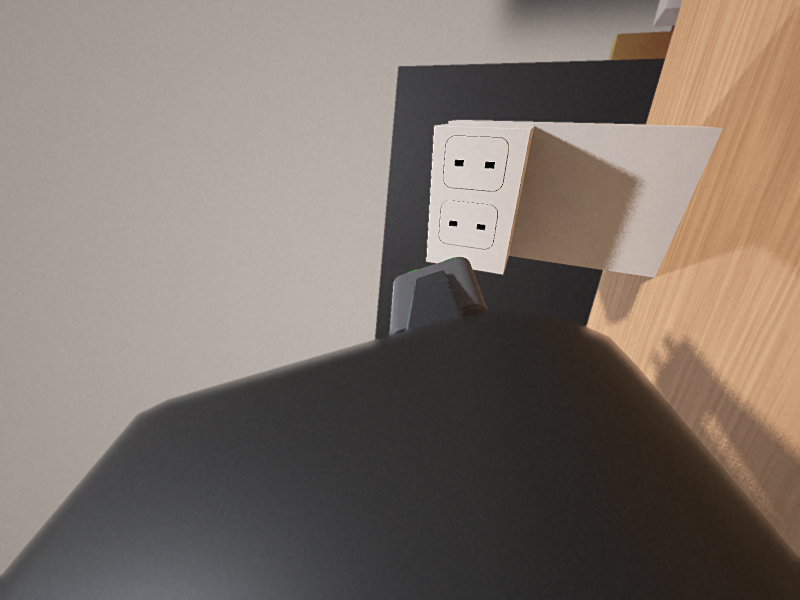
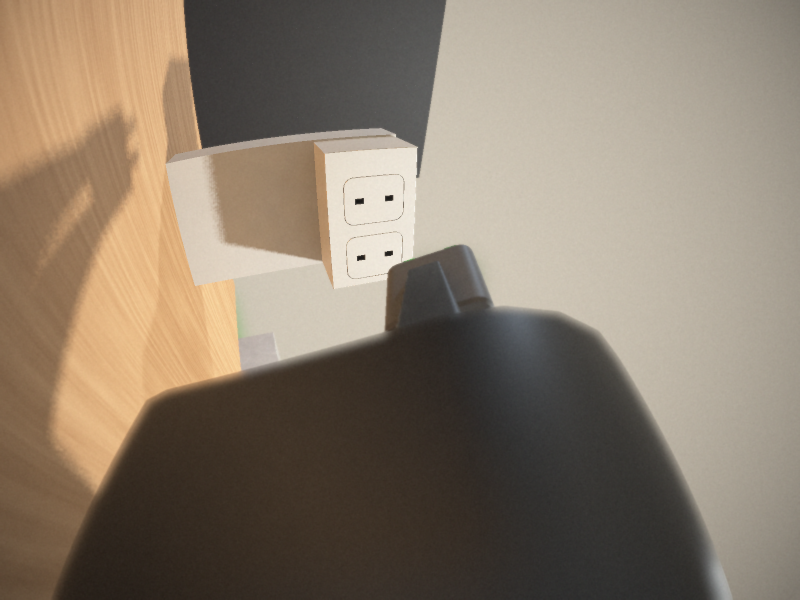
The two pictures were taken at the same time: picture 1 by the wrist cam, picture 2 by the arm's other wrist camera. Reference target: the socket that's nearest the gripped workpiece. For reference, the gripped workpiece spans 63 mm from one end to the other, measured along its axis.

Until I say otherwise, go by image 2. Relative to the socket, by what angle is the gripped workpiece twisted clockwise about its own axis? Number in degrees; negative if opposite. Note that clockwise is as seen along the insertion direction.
-21.1

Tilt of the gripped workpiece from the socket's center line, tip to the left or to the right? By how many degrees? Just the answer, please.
20.5 degrees right

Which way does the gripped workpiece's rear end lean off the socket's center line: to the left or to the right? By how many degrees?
20.5 degrees left

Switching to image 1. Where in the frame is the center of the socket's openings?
x=466, y=225

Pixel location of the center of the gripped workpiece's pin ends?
x=431, y=267

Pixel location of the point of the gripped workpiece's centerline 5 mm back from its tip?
x=432, y=271

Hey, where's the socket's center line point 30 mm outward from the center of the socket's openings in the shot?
x=458, y=237

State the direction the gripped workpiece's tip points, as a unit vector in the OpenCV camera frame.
[0.02, -0.53, 0.85]

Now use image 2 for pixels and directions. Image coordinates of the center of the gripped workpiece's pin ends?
x=430, y=256

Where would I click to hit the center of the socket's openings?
x=374, y=199

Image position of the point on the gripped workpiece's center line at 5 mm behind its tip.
x=430, y=260

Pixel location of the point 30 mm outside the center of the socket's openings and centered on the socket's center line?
x=388, y=214

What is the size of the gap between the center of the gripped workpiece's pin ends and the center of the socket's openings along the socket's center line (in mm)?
88.6

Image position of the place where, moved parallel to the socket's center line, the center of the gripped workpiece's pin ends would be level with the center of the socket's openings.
x=377, y=200

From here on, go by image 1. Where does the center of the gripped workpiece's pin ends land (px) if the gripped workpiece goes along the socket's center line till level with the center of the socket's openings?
x=464, y=223
